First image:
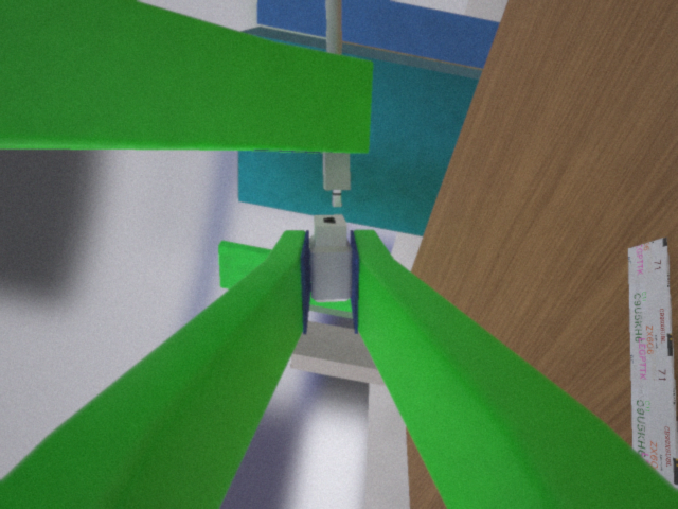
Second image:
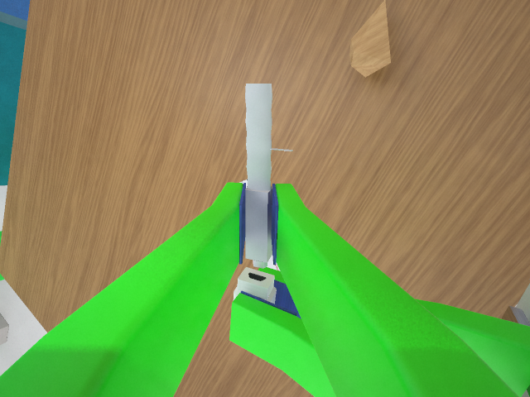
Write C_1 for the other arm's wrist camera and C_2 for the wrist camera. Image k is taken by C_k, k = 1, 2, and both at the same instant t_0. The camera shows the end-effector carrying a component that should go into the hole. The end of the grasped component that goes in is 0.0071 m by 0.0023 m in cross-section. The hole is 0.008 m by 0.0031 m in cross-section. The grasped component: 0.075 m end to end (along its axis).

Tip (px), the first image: [336, 205]
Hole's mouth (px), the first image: [329, 220]
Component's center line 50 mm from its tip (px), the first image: [333, 18]
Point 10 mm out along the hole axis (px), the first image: [328, 187]
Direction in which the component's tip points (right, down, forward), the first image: [0.01, 0.97, 0.25]
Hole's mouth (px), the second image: [256, 277]
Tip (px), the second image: [259, 266]
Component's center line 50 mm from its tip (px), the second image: [258, 155]
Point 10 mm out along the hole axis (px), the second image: [258, 258]
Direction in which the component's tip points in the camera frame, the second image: [0.00, 0.93, 0.36]
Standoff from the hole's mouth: 4.5 mm
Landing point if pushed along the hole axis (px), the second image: [258, 274]
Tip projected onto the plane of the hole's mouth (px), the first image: [336, 220]
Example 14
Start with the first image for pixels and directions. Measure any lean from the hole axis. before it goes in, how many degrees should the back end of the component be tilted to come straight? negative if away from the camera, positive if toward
+4°
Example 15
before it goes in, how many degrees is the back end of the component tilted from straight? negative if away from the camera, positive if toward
-4°
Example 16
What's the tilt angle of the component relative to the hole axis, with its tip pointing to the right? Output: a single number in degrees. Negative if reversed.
0
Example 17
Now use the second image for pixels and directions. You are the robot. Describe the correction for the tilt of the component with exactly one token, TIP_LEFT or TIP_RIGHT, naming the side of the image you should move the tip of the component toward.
TIP_LEFT
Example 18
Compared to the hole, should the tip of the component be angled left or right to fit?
Left.
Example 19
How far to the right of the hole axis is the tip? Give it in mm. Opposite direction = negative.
0.8
